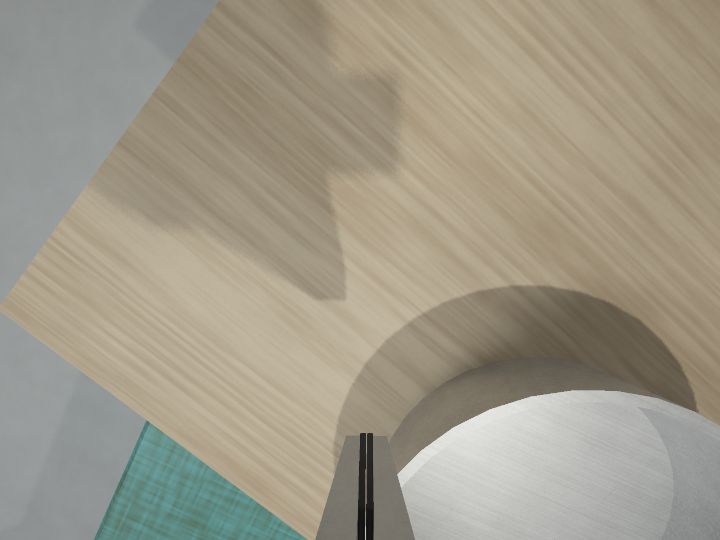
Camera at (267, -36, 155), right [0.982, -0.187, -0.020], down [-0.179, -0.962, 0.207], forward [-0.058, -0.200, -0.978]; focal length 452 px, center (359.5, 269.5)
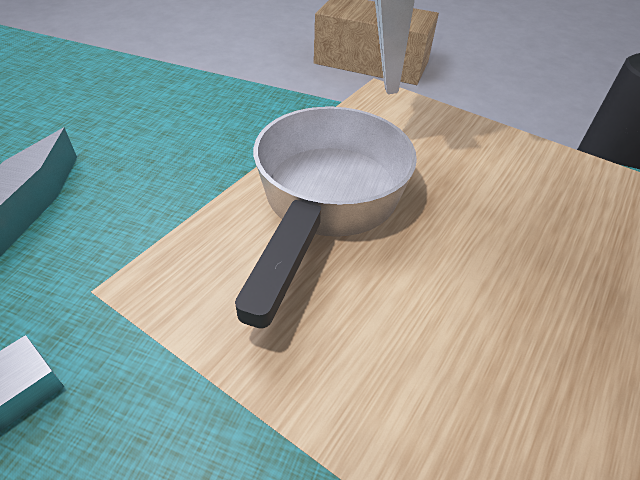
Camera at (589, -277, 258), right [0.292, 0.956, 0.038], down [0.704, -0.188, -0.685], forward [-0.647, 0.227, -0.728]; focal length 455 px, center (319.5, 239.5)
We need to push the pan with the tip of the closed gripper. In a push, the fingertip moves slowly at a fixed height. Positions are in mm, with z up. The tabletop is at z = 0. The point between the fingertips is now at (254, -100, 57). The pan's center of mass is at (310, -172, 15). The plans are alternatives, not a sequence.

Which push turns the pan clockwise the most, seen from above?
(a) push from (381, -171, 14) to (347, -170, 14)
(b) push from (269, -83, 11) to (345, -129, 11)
(b)

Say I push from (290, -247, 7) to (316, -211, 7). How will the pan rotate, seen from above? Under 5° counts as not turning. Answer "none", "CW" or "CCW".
CCW

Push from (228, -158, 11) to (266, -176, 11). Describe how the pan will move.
It slides, and turns counterclockwise by about 10° (seen from above).

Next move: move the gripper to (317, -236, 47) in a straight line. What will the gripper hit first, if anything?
Nothing

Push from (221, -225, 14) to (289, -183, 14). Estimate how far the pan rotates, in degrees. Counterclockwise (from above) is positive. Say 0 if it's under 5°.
0

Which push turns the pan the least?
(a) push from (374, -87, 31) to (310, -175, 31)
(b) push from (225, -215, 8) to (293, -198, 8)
(a)
